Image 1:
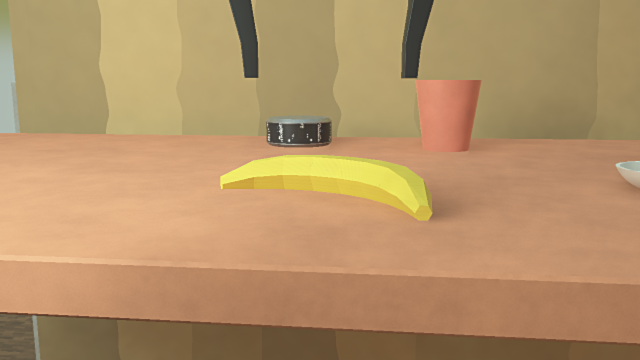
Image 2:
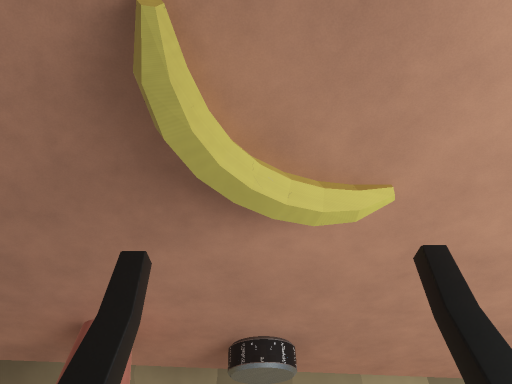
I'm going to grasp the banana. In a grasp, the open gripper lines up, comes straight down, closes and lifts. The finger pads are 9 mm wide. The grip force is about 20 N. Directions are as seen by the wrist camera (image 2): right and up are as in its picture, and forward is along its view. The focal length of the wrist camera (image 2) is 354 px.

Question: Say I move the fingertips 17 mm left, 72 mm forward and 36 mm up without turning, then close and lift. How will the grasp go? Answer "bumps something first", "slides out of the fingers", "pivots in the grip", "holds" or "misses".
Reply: holds

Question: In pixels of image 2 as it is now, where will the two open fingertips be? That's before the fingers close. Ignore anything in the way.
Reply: (158, 168) and (328, 165)

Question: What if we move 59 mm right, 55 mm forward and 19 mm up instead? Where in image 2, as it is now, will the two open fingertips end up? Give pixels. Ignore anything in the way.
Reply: (298, 200) and (484, 197)

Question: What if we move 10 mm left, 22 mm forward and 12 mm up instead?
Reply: (141, 219) and (369, 214)
